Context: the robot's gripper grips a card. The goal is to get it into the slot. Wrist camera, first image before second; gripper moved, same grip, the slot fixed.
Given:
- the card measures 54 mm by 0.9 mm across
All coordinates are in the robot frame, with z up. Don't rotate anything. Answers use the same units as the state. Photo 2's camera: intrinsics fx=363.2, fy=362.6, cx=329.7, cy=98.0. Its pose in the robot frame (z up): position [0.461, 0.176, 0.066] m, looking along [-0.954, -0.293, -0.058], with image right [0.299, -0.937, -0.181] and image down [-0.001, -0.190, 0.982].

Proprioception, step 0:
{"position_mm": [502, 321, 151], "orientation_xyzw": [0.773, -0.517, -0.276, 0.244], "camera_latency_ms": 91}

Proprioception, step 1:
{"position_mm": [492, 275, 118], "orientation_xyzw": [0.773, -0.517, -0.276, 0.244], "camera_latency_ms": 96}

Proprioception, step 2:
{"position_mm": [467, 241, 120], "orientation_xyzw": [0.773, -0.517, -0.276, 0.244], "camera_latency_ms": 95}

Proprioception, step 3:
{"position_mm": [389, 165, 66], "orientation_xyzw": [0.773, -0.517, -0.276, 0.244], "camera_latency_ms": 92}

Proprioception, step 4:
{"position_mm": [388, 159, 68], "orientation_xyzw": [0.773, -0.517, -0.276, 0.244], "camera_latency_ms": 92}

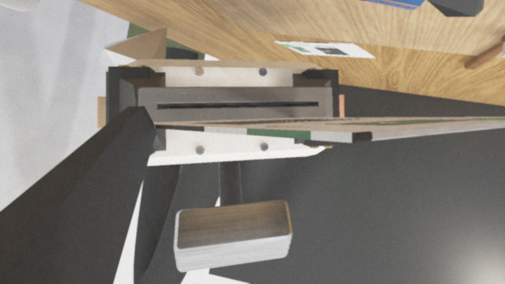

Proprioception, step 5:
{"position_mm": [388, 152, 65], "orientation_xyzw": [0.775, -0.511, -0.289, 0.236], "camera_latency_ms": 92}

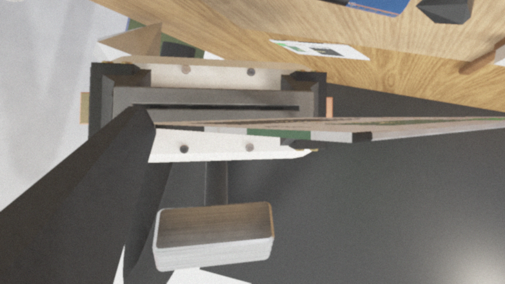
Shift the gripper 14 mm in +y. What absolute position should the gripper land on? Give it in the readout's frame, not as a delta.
[388, 166, 65]
